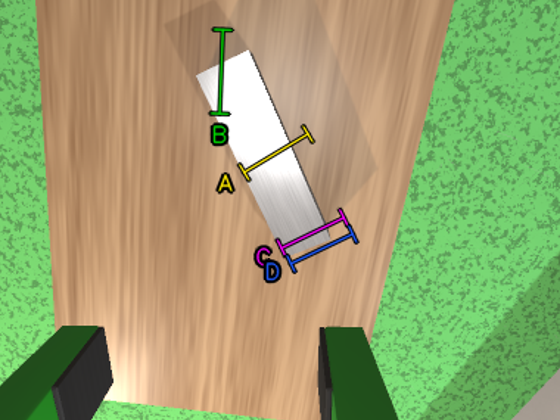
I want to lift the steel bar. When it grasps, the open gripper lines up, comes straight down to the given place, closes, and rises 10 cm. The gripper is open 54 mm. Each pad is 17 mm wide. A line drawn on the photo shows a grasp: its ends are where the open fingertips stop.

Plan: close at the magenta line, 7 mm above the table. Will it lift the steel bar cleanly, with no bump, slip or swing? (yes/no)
no
